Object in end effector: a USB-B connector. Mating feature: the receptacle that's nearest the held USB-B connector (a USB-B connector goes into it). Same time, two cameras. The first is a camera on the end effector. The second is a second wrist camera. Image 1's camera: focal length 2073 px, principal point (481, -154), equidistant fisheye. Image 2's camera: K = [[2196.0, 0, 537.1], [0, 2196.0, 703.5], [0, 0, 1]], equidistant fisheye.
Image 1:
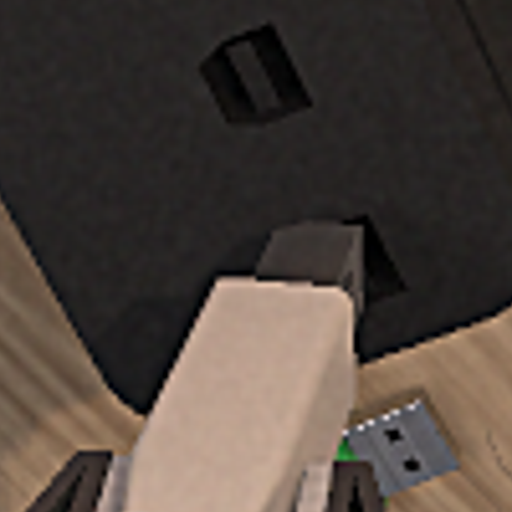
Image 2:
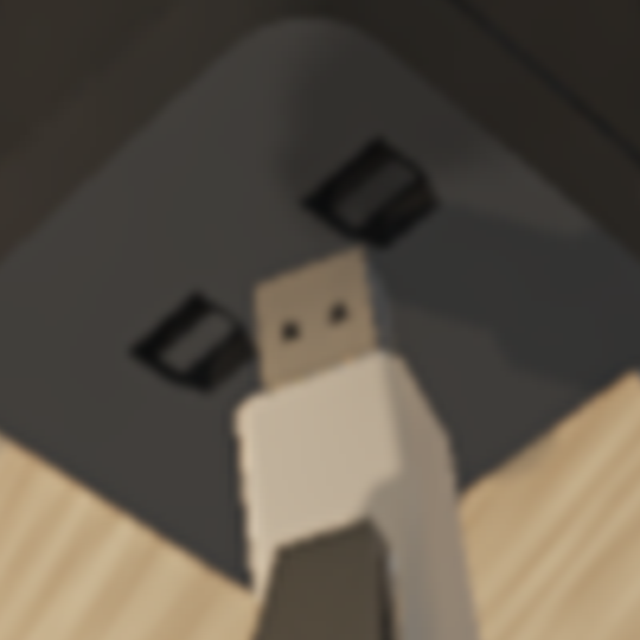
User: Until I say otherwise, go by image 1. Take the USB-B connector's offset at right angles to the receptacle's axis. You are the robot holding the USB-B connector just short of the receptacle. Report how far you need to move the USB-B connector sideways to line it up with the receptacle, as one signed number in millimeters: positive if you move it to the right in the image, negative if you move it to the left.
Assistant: +2.5 mm
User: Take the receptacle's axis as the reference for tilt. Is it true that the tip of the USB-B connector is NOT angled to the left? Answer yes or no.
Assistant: yes
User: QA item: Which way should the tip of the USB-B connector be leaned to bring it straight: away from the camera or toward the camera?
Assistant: The tip should be leaned 5° away from the camera.
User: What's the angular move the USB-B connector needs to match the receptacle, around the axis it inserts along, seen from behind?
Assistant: 23 degrees counterclockwise
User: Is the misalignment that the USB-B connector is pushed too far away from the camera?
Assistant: No
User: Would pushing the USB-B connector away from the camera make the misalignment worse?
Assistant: No
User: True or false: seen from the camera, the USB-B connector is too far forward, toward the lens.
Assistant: True
